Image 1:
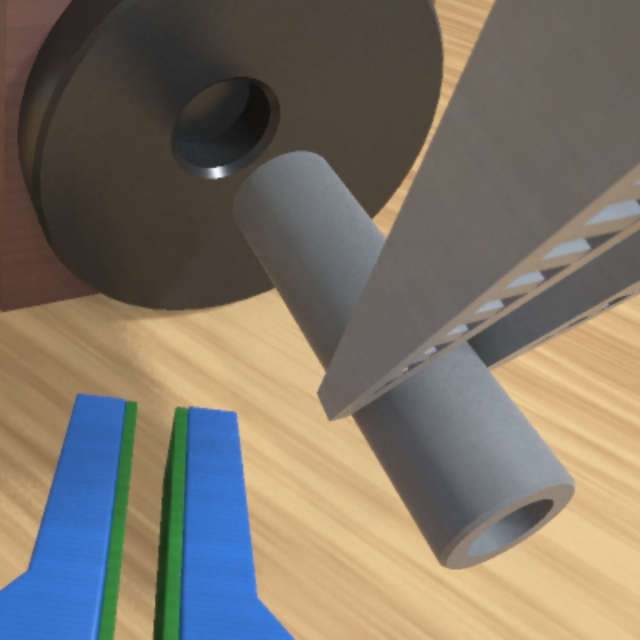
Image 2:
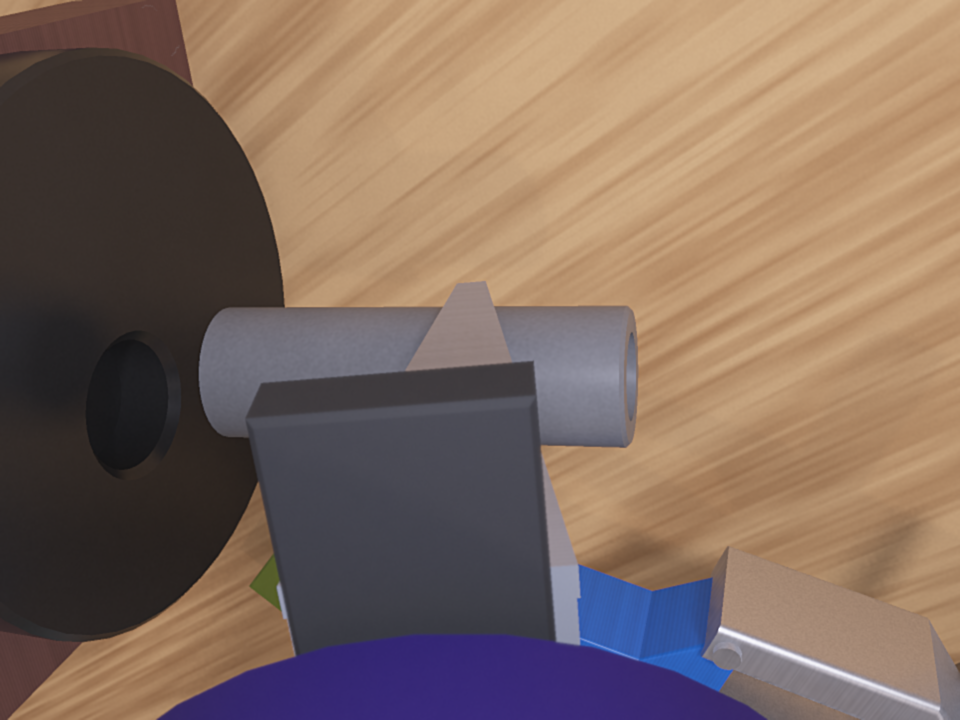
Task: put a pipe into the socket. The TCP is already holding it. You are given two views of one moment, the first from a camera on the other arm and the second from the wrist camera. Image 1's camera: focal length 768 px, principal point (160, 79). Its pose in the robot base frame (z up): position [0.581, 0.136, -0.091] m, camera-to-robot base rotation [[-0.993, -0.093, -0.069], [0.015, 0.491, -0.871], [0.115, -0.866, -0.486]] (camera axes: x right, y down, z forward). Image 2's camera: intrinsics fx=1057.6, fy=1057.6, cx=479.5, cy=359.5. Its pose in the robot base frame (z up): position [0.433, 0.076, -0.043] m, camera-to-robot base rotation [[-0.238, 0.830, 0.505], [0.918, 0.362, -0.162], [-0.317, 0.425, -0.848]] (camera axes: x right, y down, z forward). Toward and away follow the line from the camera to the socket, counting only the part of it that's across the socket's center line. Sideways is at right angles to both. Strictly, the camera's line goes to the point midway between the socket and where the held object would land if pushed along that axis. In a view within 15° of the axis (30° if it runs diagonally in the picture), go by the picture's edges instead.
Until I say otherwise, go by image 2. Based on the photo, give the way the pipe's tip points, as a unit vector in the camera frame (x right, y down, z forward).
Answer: [-0.97, -0.01, 0.25]
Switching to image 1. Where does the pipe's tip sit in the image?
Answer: (281, 192)
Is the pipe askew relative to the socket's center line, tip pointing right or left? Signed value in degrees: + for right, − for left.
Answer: 3
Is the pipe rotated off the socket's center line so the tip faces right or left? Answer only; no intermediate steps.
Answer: Right
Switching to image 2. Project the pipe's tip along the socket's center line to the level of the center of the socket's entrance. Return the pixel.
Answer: (146, 366)
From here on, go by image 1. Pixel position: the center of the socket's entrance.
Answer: (226, 129)
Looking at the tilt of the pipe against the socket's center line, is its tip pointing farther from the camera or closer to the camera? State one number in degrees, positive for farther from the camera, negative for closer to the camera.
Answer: -4
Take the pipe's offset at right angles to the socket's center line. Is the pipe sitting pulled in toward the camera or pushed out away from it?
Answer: Pushed out away from the camera, 7 mm.
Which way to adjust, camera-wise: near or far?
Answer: Near.
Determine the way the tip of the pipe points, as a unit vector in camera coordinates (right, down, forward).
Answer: [-0.35, -0.57, 0.74]
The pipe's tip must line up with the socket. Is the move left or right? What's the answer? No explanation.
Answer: Left
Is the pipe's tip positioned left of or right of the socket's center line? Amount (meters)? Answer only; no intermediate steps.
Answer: 0.001 m right
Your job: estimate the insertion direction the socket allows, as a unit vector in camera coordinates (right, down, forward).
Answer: [-0.36, -0.49, 0.79]
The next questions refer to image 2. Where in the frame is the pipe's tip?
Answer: (231, 372)
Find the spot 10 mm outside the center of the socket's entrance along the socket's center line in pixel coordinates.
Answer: (183, 409)
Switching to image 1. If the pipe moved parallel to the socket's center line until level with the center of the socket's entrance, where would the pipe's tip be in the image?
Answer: (244, 145)
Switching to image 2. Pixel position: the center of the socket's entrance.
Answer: (136, 405)
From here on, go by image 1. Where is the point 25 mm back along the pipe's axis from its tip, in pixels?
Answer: (342, 282)
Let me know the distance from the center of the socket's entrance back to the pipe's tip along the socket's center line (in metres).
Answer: 0.018
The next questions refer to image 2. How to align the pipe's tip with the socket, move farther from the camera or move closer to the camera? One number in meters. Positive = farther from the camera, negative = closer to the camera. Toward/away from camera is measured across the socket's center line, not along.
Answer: -0.002
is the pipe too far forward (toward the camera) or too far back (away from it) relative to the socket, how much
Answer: too far back, 2 mm
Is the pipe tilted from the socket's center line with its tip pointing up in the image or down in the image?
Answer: Down
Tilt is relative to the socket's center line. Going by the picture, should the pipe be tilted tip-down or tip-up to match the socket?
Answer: tip-up
